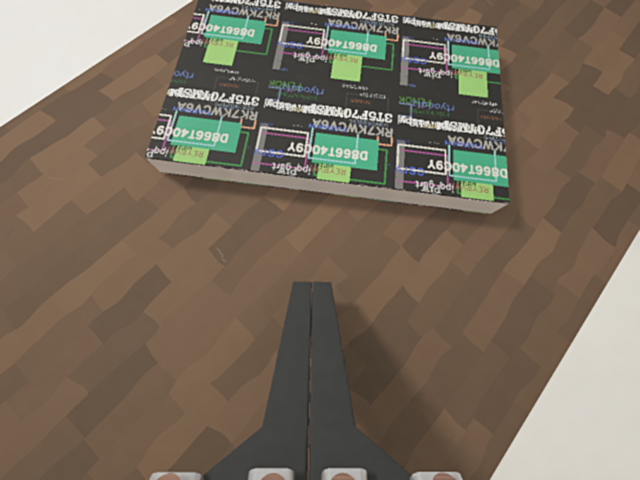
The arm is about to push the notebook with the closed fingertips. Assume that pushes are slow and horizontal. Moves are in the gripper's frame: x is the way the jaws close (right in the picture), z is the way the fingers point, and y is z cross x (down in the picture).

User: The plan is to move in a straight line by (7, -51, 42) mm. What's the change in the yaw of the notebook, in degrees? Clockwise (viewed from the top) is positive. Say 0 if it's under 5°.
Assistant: 0
